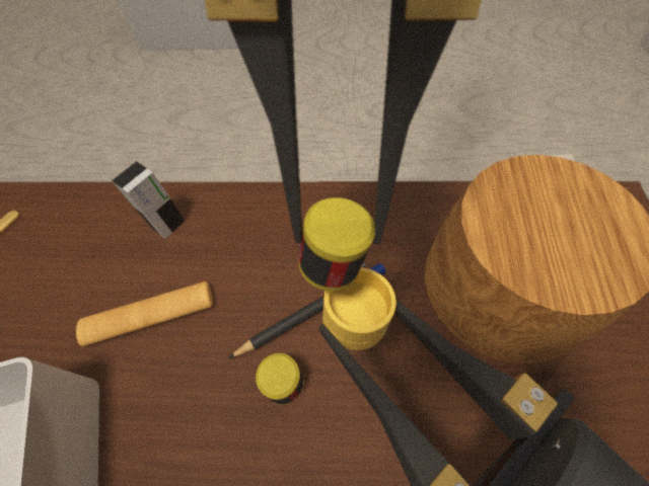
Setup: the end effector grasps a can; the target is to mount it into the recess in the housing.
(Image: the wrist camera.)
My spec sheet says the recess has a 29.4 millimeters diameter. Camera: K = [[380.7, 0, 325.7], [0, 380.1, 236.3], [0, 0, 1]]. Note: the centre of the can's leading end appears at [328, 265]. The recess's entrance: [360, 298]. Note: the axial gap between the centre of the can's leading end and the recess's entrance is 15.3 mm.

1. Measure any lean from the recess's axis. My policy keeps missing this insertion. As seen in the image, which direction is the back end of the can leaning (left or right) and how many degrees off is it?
Right, 6 degrees
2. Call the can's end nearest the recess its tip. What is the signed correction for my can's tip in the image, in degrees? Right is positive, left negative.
6°
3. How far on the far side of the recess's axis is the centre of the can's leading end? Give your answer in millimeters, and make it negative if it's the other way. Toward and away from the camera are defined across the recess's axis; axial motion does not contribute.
5.8
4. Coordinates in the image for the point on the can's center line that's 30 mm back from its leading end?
[339, 225]
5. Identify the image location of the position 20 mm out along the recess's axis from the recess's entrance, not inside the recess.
[365, 277]
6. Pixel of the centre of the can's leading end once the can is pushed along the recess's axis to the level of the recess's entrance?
[327, 281]
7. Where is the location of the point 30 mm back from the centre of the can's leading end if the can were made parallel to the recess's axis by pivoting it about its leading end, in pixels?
[332, 224]
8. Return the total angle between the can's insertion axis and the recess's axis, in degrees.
6°
